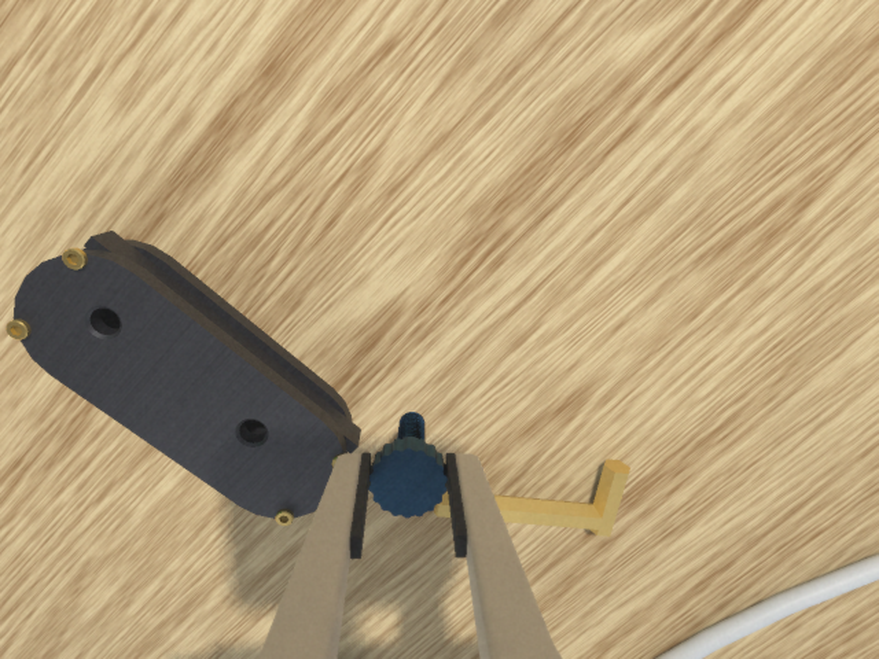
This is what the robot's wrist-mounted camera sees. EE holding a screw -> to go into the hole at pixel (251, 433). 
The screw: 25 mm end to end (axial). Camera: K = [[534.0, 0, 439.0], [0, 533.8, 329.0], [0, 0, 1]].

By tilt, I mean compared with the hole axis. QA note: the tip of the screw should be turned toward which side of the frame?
Left
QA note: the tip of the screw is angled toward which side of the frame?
Right
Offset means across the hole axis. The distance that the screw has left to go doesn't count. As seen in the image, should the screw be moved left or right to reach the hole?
Left
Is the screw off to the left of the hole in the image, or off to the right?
It's off to the right.
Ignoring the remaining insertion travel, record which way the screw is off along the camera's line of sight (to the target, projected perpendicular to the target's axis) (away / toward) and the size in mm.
Toward, 18.8 mm
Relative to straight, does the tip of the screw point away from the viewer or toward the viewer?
away
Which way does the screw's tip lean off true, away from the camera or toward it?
Away
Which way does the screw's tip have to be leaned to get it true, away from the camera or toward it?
Toward
